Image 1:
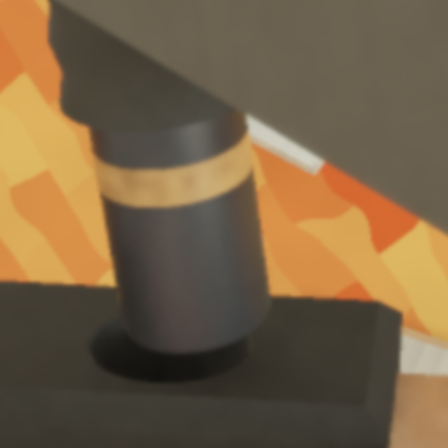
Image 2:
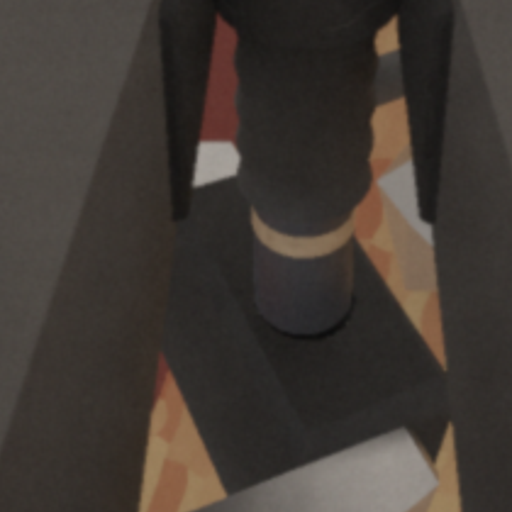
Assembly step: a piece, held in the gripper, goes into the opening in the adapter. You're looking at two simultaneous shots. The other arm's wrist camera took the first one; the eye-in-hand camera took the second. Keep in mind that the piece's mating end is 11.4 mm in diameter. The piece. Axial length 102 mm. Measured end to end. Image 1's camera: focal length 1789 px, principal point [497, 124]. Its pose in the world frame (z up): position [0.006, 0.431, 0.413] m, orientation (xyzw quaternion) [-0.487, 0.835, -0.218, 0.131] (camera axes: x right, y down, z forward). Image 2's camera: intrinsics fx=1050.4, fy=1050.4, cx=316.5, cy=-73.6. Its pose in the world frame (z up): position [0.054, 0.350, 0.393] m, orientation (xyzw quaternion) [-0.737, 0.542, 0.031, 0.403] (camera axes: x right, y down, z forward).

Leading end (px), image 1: [197, 315]
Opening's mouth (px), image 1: [170, 343]
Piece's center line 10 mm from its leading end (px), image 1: [179, 199]
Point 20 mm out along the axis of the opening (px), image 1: [169, 104]
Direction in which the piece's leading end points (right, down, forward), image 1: [0.06, 0.91, 0.42]
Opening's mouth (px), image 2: [304, 294]
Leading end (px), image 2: [303, 296]
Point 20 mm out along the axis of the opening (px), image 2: [327, 180]
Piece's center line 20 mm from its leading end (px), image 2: [304, 166]
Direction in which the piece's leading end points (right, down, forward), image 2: [-0.02, 0.88, 0.48]
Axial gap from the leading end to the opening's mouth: 4 mm
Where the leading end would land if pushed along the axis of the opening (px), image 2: [299, 315]
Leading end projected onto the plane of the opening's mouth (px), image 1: [197, 357]
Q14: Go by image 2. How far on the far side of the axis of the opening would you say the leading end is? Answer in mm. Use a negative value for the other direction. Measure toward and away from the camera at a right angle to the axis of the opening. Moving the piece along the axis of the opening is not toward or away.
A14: -3
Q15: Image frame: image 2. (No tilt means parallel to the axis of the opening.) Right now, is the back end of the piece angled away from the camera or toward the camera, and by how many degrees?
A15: Away from the camera, 3.6 degrees
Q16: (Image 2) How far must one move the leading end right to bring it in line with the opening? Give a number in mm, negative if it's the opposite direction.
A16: 0
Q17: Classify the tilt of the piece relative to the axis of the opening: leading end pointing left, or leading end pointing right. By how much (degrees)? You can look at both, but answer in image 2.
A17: 7.3° right
